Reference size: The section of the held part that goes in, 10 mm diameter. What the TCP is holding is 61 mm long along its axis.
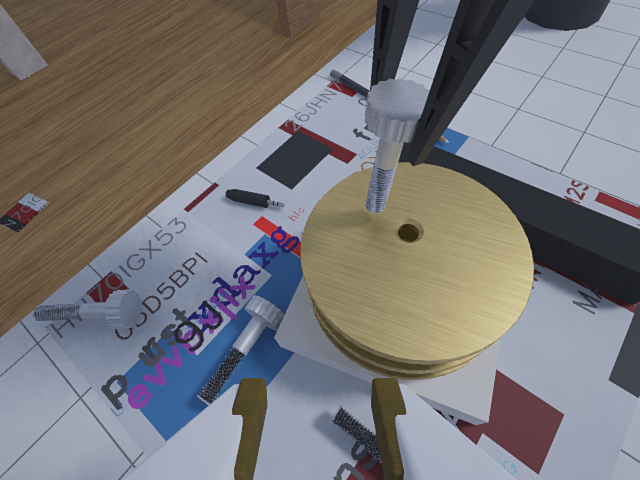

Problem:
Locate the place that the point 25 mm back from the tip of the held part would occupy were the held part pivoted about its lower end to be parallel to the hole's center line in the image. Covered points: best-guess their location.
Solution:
(378, 171)
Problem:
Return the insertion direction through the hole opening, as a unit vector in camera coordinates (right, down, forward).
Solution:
[0.08, 0.52, 0.85]
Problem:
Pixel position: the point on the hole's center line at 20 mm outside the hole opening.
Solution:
(414, 206)
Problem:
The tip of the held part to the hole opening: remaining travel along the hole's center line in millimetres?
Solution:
8.6 mm
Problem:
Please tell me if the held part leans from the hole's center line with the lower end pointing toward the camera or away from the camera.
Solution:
toward
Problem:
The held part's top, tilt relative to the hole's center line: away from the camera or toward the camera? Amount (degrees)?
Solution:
away, 2°
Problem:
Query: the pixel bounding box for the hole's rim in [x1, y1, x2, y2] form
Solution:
[398, 221, 419, 239]
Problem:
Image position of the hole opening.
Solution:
(408, 230)
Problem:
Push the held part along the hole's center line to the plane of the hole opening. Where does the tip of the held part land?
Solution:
(374, 215)
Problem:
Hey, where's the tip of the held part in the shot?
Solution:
(375, 205)
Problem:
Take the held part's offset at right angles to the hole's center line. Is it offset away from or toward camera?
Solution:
Away
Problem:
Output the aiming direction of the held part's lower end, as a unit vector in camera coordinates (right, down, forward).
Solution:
[-0.02, 0.53, 0.85]
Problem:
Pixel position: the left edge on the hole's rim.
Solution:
(398, 228)
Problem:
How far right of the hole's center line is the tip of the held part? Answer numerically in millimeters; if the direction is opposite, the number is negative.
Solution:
-18.3
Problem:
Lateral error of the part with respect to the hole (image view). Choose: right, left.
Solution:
Left
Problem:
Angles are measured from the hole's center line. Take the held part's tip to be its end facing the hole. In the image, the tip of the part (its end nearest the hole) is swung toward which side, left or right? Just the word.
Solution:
left
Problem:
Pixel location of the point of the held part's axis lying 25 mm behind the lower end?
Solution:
(383, 171)
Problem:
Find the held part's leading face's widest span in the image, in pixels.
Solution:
19 px
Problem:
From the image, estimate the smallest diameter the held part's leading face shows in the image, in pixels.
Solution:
15 px
